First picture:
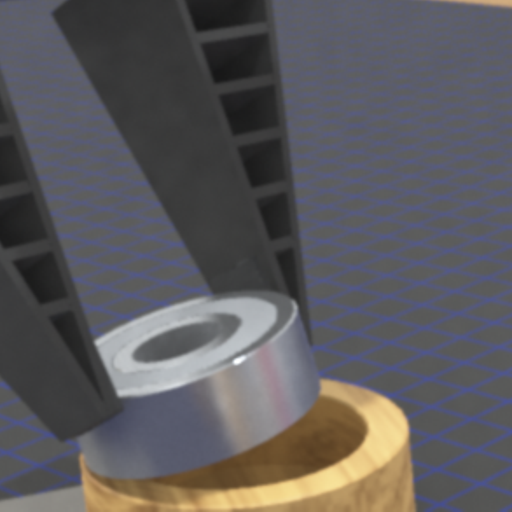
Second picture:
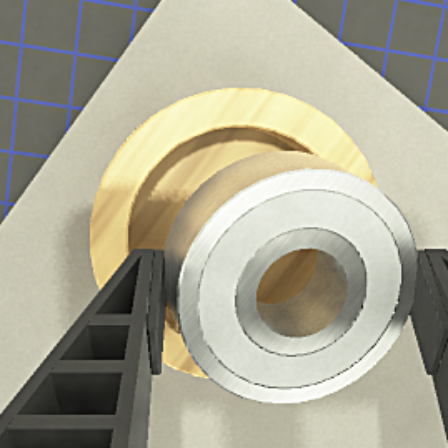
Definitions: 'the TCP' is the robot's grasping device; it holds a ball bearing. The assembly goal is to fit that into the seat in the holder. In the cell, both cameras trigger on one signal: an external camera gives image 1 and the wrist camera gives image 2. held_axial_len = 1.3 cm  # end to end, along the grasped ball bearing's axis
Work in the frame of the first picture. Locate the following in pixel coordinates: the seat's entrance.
(243, 436)
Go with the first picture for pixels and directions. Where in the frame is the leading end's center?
(202, 419)
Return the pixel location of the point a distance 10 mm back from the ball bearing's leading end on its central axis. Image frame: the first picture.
(183, 360)
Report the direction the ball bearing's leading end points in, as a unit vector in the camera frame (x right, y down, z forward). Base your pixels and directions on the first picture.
[0.30, 0.93, 0.21]
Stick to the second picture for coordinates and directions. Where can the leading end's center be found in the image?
(275, 263)
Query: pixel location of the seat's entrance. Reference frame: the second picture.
(240, 240)
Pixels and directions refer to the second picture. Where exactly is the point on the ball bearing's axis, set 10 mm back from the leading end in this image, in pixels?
(295, 286)
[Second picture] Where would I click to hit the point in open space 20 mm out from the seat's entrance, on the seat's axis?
(261, 262)
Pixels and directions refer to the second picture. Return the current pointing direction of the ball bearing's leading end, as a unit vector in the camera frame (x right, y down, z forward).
[-0.23, -0.34, 0.91]
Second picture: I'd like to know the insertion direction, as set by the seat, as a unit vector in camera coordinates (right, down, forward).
[-0.11, -0.18, 0.98]
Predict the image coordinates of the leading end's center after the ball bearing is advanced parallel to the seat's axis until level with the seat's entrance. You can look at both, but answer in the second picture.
(270, 258)
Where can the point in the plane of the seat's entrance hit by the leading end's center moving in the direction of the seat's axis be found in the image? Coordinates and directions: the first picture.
(205, 445)
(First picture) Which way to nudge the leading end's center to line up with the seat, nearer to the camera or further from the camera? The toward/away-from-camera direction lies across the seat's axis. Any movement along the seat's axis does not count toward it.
further
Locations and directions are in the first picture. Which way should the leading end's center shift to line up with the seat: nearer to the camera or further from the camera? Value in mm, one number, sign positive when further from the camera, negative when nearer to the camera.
2
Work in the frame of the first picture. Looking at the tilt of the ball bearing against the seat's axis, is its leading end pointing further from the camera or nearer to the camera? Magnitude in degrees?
1° nearer
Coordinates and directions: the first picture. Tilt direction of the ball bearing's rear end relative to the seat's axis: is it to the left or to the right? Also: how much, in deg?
12° left
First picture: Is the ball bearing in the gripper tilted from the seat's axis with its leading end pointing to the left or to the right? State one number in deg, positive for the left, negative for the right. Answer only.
-12
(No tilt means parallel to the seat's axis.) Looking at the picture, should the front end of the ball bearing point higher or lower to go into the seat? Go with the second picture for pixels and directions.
lower
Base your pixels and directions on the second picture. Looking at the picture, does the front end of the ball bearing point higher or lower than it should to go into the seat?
higher
